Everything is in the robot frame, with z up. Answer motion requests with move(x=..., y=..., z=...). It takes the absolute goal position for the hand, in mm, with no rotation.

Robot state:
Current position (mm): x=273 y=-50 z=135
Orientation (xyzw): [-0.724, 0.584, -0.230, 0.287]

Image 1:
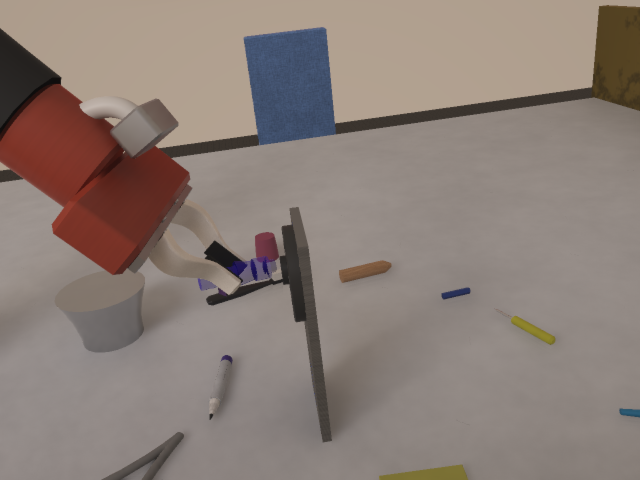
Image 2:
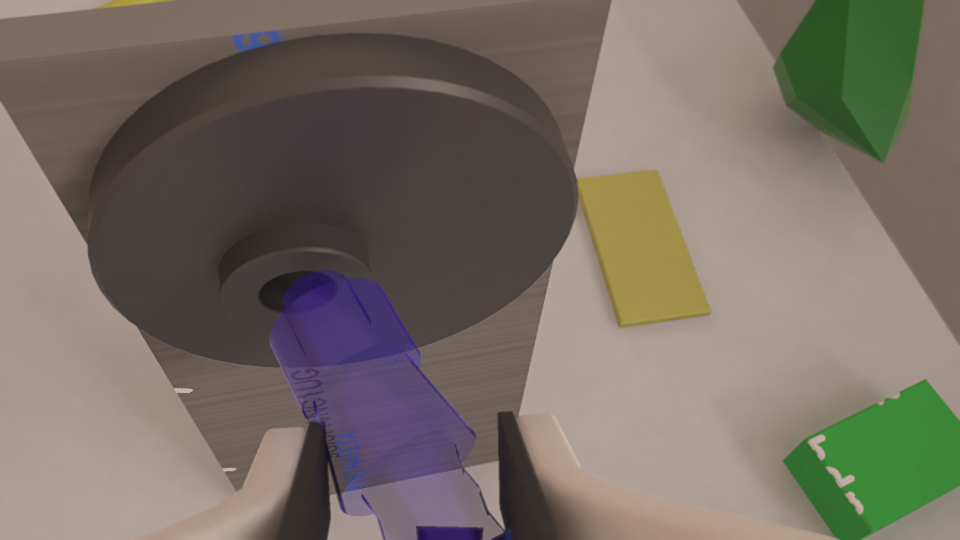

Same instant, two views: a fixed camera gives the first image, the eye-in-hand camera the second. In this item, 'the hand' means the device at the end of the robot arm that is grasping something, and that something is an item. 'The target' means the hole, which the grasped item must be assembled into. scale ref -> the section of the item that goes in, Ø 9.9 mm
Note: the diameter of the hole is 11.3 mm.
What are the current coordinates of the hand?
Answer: x=273 y=-50 z=135
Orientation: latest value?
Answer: [-0.724, 0.584, -0.230, 0.287]
